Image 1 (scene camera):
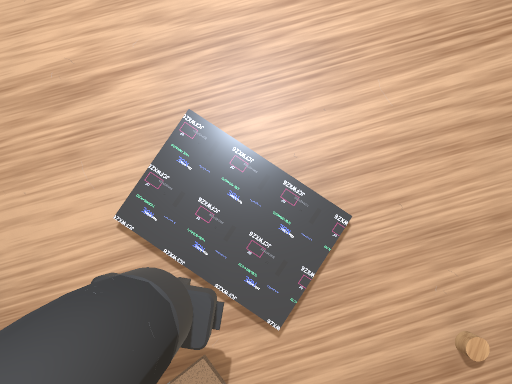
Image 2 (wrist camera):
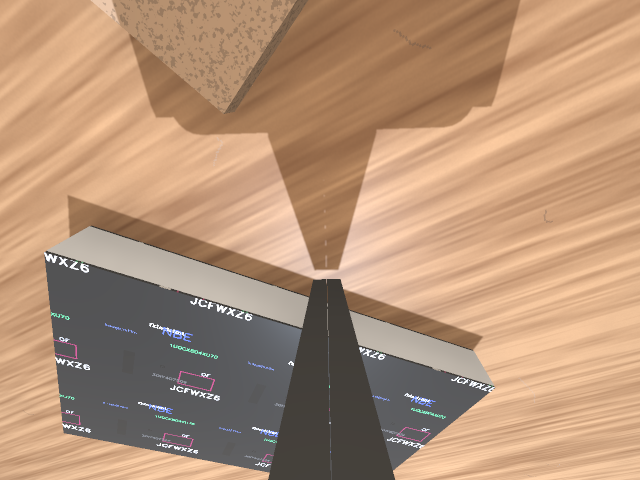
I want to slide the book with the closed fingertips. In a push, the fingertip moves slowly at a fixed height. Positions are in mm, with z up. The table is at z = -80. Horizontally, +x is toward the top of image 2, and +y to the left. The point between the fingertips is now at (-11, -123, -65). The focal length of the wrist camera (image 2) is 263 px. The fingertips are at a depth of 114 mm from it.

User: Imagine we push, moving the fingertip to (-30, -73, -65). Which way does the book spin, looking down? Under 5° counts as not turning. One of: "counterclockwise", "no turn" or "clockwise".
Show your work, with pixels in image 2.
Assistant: The push goes from (327, 291) to (220, 322).
In image 2, it goes mostly left.
The center of mass is at (264, 392). Projected to the push's height, it's at (263, 397).
The push's line passes above the center of mass.
Pushing left, above the center of mass, turns it counterclockwise.
Answer: counterclockwise

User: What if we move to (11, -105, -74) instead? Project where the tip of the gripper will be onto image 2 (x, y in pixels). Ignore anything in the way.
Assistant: (284, 236)

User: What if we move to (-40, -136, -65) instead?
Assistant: (353, 338)
